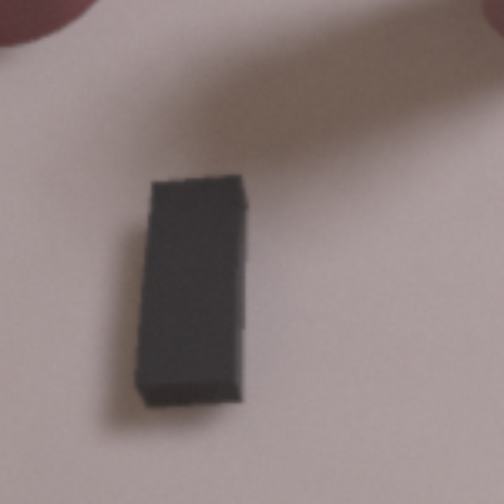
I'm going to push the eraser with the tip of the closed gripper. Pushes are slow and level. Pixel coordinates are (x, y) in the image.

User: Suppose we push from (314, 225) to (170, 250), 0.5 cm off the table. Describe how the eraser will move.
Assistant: It slides, and turns counterclockwise by about 45° (seen from above).
